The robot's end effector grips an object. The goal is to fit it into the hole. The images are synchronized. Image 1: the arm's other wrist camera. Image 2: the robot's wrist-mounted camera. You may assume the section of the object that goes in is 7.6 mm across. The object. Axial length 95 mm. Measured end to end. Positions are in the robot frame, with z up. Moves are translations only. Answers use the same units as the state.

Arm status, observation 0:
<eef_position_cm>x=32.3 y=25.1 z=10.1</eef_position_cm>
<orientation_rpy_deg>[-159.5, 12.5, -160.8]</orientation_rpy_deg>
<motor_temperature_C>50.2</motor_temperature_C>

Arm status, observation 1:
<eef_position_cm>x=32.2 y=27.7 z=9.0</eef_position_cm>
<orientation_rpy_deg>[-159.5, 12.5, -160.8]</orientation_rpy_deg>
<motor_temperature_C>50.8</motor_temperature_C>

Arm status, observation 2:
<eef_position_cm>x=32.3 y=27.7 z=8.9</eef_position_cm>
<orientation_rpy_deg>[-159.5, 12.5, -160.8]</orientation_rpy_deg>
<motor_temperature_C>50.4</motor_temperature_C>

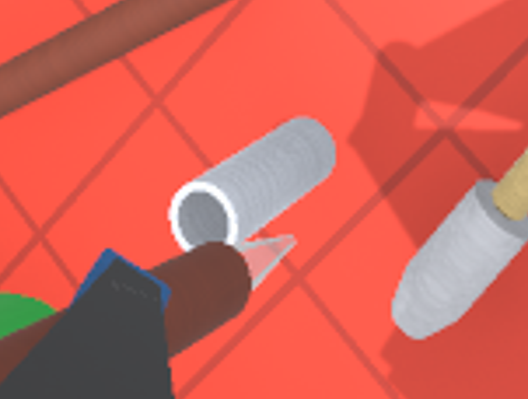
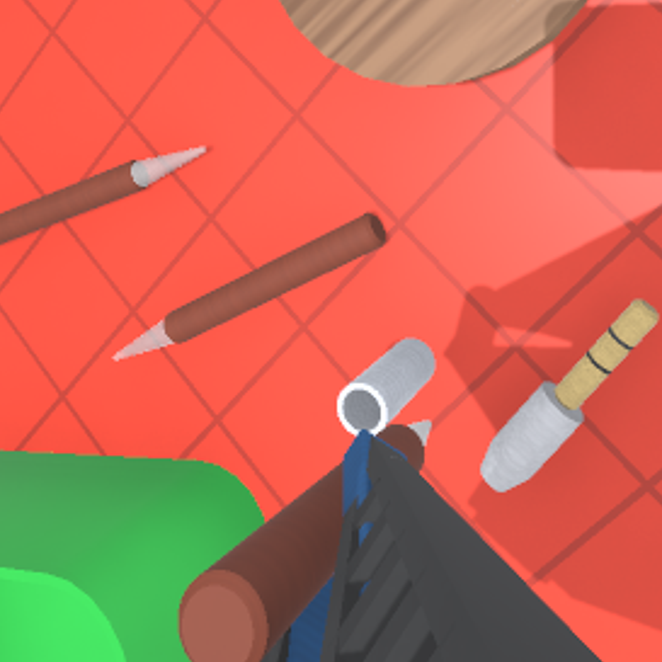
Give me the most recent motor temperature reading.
50.4 C

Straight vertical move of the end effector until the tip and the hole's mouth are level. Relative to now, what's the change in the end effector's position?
x=0.0 y=0.0 z=-0.1

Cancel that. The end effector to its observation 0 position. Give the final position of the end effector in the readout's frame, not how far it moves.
x=32.3 y=25.1 z=10.1
